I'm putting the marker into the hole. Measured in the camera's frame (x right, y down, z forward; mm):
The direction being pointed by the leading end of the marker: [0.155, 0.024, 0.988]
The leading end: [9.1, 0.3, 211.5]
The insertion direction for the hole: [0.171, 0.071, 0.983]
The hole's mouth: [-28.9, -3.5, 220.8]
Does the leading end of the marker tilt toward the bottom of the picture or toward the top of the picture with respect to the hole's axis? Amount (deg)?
Up, 2.7°
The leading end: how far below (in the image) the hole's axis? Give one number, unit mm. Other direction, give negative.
4
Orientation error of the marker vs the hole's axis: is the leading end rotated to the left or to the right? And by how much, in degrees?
Left, 0.9°
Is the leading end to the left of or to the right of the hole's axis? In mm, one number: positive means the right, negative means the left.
39
